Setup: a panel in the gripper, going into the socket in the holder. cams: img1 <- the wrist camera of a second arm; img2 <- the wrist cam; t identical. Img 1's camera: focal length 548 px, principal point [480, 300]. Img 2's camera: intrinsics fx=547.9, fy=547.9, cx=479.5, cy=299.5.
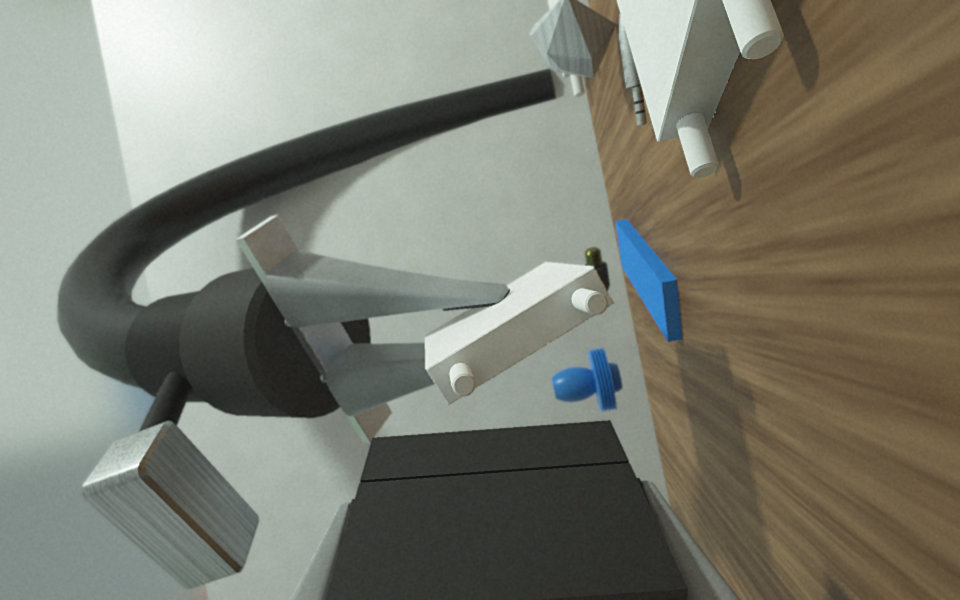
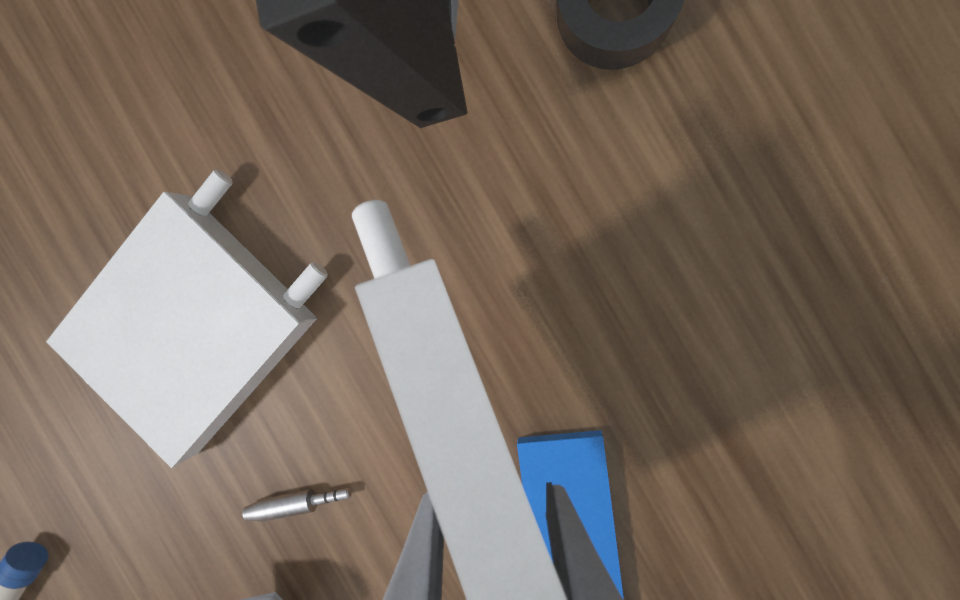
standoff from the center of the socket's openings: 28 mm
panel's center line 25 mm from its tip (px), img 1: [516, 331]
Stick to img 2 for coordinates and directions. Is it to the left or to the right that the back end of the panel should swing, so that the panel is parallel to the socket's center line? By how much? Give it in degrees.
left, 10°
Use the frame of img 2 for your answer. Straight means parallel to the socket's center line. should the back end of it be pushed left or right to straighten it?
left
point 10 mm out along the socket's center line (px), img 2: [398, 134]
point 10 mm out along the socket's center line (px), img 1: [491, 427]
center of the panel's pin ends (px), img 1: [530, 344]
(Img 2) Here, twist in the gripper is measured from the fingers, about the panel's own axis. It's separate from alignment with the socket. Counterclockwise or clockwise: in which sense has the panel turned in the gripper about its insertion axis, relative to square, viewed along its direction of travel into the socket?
Clockwise
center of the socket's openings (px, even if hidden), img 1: [492, 450]
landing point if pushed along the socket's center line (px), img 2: [357, 121]
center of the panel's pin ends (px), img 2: [379, 245]
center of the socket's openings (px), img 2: [389, 82]
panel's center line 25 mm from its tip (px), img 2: [419, 352]
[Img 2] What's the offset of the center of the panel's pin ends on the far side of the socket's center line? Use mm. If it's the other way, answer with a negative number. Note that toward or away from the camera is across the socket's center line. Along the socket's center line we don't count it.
18
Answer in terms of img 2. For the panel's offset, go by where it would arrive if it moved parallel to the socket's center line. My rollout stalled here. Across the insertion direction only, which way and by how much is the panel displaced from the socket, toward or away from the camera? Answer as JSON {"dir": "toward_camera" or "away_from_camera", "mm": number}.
{"dir": "away_from_camera", "mm": 18}
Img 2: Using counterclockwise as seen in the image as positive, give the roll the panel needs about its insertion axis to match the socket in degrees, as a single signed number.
26
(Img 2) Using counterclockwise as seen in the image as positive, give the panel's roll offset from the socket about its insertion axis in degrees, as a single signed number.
-26
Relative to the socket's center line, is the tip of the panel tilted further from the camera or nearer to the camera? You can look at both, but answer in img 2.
further
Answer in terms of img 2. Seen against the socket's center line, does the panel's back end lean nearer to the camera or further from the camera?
nearer
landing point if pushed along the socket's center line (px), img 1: [543, 392]
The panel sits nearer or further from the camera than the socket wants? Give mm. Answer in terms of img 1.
Nearer, 13 mm.
